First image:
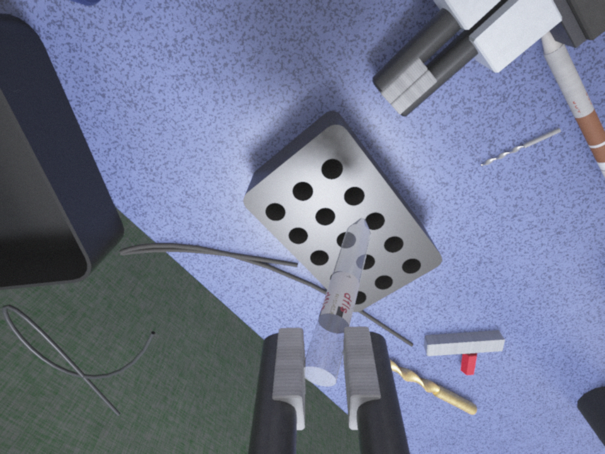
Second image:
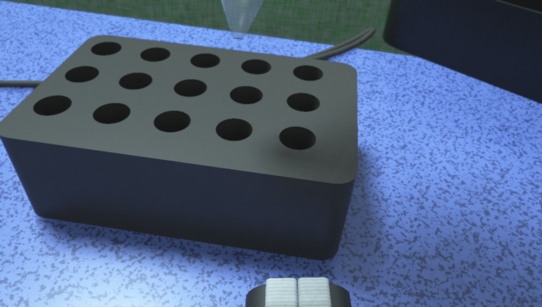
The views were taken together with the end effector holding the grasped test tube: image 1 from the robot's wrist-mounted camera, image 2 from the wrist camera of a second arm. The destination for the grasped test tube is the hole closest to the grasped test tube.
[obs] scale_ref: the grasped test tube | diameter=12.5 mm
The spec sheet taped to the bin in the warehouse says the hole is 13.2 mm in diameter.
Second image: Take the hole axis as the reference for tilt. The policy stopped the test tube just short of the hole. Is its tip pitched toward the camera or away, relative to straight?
Its tip is pitched toward the camera.
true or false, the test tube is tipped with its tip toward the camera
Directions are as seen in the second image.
true
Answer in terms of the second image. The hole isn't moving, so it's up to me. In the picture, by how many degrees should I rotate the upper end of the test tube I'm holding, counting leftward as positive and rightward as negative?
6°
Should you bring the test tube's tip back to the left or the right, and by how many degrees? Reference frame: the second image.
The right, 6°
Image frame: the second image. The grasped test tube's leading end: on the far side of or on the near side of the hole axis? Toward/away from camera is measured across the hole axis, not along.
near side
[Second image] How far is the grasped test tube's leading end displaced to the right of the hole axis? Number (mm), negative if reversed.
1
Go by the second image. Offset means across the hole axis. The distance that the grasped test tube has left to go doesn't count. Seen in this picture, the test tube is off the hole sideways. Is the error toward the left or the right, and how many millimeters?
Toward the right, 1 mm
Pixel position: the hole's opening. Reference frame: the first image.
[354, 196]
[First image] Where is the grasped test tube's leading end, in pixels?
[362, 220]
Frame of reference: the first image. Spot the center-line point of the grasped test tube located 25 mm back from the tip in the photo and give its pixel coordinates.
[353, 252]
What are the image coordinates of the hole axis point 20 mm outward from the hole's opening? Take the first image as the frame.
[358, 210]
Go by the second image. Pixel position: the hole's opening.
[234, 129]
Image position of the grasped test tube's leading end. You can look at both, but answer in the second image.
[237, 38]
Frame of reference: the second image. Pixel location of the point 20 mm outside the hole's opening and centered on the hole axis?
[233, 81]
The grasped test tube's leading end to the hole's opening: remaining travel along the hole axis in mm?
36 mm
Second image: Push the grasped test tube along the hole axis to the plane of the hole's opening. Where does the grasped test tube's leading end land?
[237, 132]
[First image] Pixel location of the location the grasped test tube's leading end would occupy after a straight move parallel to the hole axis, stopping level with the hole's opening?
[354, 193]
